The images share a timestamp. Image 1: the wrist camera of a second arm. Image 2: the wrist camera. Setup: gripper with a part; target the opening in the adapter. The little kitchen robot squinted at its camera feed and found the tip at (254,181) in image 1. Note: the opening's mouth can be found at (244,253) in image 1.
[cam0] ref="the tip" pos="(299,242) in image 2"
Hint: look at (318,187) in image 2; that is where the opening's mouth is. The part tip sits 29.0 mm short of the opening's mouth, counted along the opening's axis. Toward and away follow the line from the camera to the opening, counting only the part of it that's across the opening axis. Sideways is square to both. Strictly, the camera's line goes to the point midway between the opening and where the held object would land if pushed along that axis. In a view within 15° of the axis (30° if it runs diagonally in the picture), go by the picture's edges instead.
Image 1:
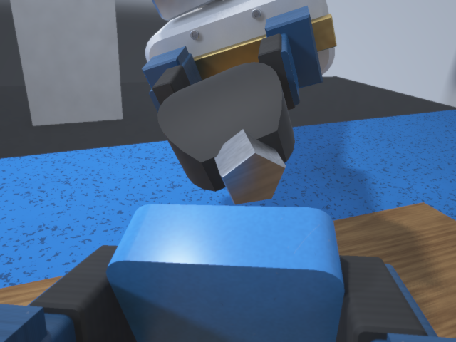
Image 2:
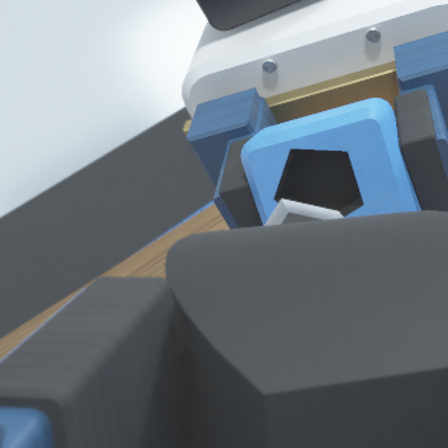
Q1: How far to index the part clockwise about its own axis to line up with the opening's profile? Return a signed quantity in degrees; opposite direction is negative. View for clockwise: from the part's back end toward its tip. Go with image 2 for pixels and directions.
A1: -14.2

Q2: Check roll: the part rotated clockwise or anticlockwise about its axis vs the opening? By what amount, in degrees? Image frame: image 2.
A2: 14.2° clockwise

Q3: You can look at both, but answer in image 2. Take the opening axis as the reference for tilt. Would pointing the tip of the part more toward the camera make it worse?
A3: No

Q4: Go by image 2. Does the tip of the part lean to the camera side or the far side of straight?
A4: It leans to the far side, by 14.5°.

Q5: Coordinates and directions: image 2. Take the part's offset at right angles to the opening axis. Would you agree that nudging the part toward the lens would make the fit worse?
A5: No

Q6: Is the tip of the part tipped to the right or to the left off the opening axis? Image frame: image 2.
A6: left

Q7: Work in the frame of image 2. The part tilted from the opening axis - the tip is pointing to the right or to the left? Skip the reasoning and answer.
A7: left

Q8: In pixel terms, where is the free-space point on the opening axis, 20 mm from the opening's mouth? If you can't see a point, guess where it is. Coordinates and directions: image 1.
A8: (251,193)

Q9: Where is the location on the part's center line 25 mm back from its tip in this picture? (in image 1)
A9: (234,138)

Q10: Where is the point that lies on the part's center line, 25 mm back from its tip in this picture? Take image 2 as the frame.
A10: (319,284)

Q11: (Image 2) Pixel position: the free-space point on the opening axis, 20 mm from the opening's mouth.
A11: (303,215)

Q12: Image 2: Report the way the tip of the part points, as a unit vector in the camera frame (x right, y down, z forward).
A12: [-0.19, -0.09, 0.98]

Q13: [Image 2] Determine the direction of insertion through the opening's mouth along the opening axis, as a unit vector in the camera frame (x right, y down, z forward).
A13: [0.14, -0.20, 0.97]

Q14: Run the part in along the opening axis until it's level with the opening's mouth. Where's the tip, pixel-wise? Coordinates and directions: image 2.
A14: (321,198)

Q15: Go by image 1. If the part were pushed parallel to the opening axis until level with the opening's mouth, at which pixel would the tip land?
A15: (245,261)
